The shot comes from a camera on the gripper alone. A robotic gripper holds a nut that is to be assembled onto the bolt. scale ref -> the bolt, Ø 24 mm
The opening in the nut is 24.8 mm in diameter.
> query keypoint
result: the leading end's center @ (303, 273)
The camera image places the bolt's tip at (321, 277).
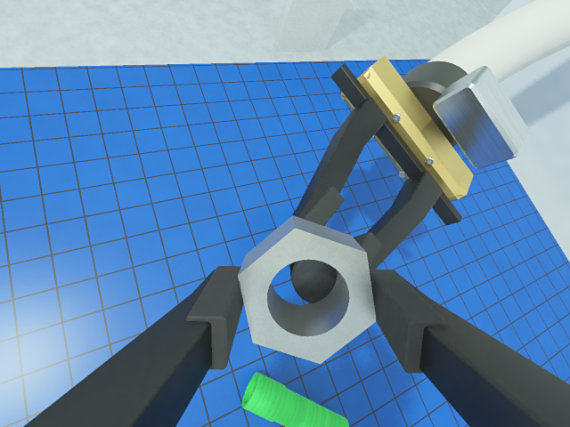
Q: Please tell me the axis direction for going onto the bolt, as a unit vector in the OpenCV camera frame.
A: [-0.02, -0.17, 0.99]
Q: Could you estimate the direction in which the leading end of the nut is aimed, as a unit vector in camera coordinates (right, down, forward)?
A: [-0.01, -0.18, 0.98]
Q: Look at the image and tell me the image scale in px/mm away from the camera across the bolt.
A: 2.5
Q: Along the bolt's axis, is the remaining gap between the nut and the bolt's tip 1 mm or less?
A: No
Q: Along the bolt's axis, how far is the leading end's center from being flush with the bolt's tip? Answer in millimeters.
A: 3.5 mm
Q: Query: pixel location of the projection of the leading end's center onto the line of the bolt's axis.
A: (323, 281)
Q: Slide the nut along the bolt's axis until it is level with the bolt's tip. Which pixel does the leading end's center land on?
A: (302, 270)
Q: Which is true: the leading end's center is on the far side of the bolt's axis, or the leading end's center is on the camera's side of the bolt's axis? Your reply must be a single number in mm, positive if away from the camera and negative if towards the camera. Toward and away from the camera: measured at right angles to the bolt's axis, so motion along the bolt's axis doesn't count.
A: -4.8
